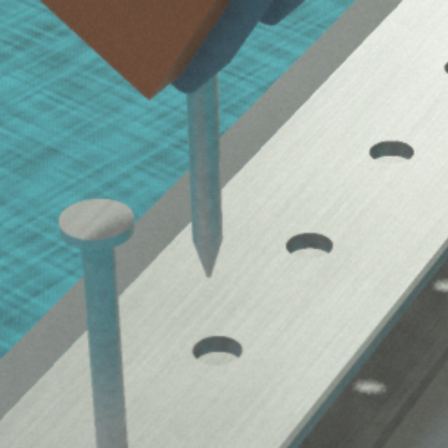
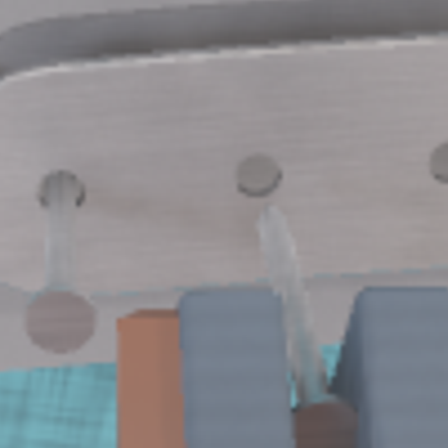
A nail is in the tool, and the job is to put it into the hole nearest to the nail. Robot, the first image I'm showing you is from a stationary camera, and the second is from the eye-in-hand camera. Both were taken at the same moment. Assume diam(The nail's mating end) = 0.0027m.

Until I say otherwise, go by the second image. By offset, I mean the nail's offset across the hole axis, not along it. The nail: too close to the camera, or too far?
Too close
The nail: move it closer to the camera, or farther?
Farther
